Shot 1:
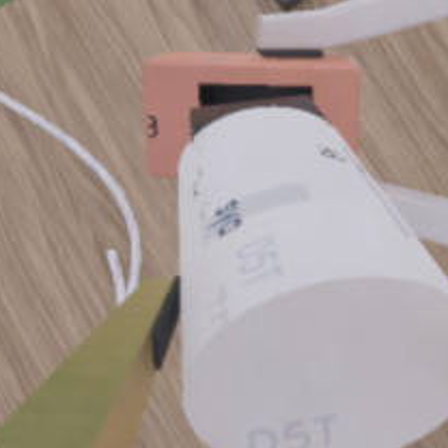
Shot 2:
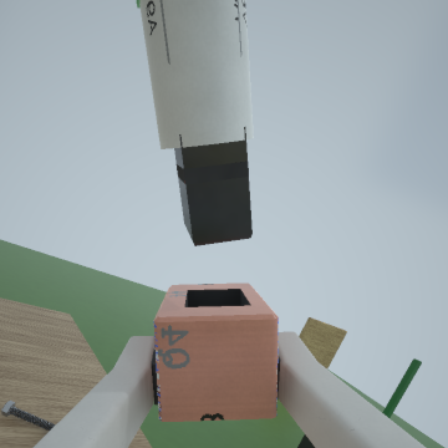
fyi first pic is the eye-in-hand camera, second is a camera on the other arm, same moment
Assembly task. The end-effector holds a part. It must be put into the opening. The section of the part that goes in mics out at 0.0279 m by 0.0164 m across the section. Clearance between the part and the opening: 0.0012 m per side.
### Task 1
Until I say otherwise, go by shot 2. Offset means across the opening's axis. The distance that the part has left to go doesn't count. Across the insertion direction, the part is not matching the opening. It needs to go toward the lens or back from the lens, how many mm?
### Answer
Back from the lens, 0.9 mm.

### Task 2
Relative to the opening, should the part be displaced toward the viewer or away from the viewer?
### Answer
Away from the viewer

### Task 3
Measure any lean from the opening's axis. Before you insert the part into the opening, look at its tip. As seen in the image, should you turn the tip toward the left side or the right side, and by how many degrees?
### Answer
The left side, 5 degrees

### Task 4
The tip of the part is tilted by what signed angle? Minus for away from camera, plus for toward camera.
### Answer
-11°

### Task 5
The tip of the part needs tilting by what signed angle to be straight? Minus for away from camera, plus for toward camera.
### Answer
+11°
